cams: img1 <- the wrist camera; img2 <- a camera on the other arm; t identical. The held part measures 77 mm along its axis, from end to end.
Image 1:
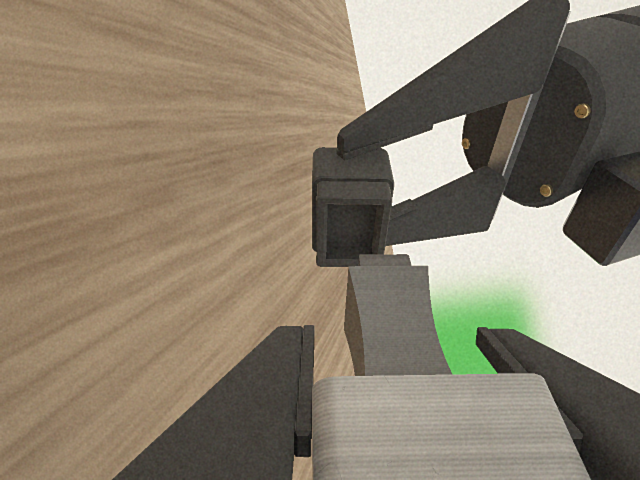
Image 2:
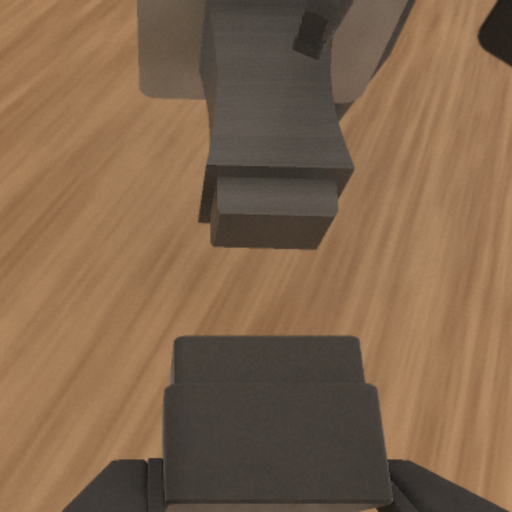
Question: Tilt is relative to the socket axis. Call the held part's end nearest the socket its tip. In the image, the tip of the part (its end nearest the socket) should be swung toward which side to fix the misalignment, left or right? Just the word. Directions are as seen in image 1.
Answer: right
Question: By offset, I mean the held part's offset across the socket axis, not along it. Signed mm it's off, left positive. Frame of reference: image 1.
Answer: -6 mm
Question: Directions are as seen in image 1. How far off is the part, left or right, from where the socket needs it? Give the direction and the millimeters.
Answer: 6 mm right
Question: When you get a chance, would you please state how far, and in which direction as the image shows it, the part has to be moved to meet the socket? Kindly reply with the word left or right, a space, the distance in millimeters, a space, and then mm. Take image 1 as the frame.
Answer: left 6 mm
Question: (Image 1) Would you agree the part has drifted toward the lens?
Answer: Yes
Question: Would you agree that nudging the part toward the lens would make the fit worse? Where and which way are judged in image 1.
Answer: Yes
